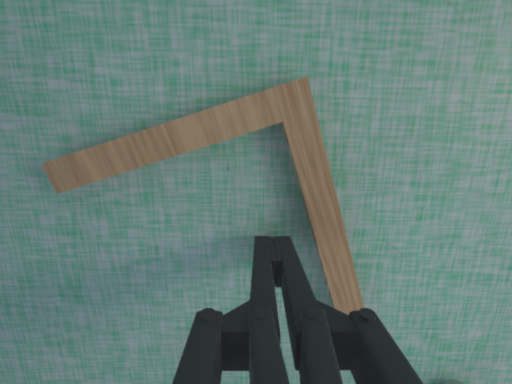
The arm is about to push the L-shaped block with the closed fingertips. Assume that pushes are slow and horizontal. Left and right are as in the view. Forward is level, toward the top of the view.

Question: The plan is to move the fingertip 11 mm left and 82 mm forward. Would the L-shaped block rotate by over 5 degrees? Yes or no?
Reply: No
